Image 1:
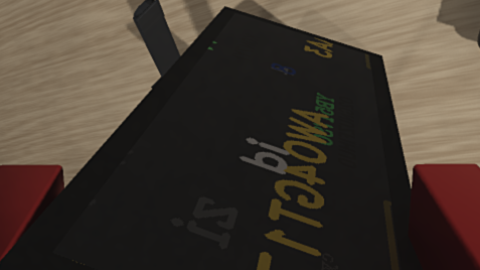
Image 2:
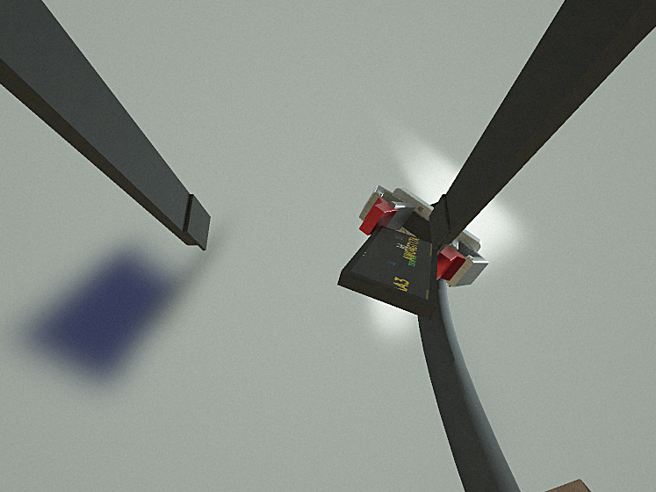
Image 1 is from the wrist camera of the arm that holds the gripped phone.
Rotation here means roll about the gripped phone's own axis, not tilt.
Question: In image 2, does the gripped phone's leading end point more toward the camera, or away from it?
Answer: Toward
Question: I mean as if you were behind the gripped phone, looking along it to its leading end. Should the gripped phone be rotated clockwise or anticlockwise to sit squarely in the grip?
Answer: Anticlockwise
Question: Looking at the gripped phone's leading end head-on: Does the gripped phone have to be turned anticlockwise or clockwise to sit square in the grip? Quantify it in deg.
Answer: 16° clockwise
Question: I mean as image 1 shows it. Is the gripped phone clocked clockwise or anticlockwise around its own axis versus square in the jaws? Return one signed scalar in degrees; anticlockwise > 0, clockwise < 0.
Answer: -16
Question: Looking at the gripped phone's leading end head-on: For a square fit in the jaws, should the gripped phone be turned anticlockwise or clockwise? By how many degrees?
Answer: 16° clockwise
